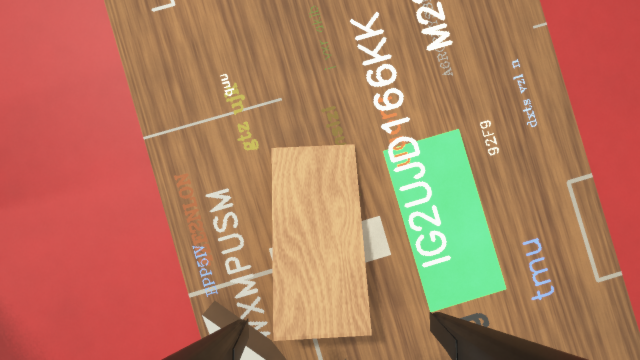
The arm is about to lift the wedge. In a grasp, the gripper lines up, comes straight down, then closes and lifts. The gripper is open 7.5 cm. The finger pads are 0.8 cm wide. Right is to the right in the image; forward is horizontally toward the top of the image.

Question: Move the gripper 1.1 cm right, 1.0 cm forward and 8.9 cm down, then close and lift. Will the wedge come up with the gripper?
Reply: No.

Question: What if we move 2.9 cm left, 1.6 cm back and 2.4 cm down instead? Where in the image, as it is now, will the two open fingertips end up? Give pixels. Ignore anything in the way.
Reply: (196, 342) and (353, 336)

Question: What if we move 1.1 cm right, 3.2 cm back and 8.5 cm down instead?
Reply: (288, 323) and (402, 319)

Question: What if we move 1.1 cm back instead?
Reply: (248, 355) and (429, 347)
